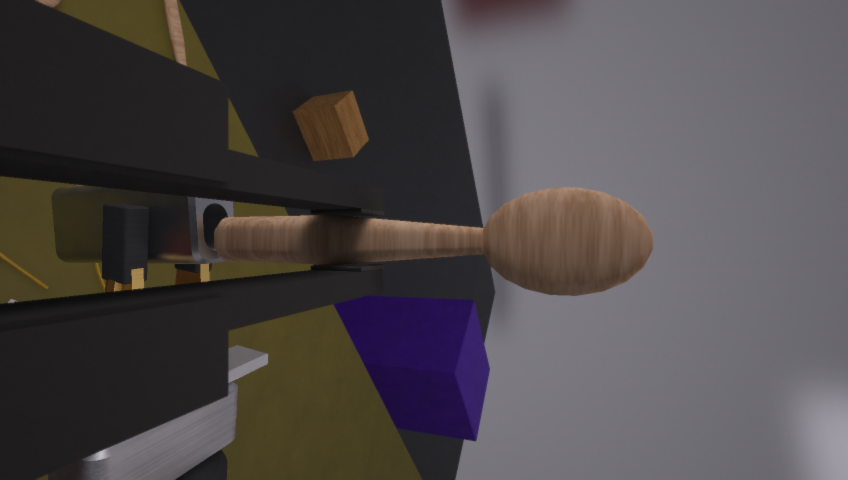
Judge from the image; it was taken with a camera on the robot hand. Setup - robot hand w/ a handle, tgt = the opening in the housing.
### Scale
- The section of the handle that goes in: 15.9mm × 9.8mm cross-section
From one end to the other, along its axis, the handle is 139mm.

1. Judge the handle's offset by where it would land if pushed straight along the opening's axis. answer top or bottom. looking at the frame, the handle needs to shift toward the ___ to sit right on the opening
top
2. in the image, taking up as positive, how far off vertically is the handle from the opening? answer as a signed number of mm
-4 mm
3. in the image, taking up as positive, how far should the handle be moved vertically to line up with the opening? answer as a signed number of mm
+4 mm
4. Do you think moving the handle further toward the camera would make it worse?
No
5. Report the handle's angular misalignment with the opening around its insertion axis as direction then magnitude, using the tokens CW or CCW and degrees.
CW 3
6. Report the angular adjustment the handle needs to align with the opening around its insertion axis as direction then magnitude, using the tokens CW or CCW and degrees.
CCW 3
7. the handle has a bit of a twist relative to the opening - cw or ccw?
cw
